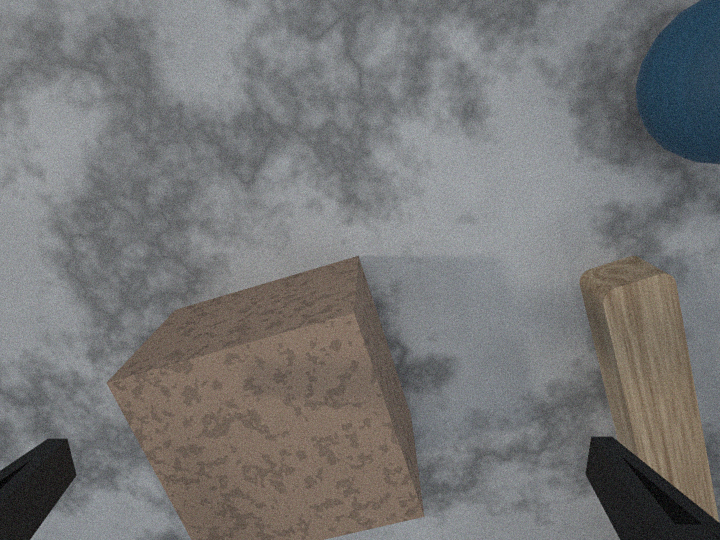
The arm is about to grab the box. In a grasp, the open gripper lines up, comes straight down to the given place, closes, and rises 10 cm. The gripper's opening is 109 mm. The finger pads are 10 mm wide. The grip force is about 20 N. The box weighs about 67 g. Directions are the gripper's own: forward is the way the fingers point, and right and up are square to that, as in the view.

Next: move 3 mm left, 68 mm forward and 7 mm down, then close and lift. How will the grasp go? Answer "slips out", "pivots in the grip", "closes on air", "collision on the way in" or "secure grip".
collision on the way in
